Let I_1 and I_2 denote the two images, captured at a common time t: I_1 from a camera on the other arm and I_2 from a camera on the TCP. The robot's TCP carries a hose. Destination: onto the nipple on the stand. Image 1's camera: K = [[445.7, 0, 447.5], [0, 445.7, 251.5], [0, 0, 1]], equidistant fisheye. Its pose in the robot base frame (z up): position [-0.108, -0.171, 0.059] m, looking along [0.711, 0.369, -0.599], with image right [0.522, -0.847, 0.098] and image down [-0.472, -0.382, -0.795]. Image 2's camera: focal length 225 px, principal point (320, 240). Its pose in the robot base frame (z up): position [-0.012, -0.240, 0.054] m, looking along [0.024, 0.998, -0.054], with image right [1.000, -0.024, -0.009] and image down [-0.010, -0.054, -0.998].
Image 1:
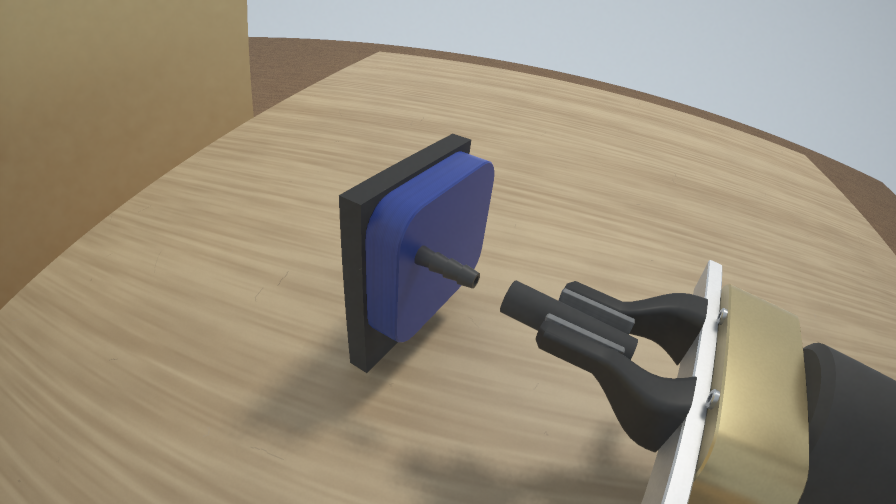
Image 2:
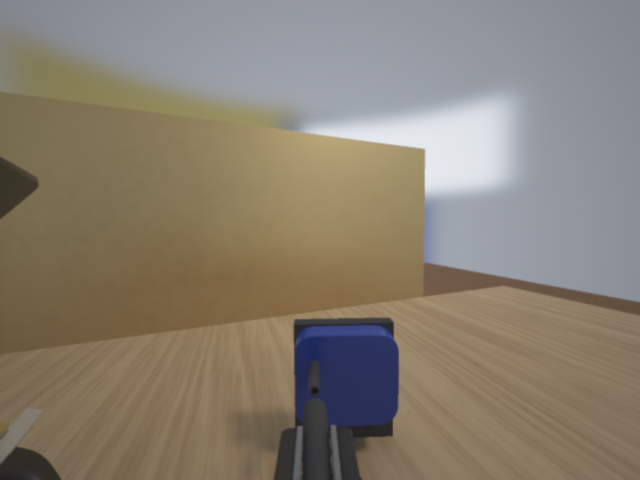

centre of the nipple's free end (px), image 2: (314, 391)
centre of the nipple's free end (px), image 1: (476, 280)
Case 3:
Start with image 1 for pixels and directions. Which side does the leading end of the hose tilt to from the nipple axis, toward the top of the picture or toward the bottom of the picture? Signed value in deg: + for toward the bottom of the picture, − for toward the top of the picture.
-1.4
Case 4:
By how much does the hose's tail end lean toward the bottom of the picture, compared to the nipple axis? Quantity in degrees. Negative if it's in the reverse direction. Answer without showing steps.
1.4
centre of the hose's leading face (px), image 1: (507, 295)
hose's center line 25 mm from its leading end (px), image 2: (317, 470)
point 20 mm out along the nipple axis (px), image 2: (314, 425)
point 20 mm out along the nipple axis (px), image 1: (535, 308)
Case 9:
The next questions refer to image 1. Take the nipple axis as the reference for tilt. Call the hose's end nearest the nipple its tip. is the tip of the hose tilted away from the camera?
no
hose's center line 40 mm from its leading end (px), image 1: (629, 355)
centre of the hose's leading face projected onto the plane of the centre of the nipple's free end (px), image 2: (314, 391)
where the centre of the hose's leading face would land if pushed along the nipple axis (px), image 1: (475, 281)
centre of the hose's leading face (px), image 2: (314, 408)
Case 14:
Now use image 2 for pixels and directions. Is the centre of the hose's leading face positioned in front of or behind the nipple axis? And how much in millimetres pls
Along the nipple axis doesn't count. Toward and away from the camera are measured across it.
behind, 0.1 mm
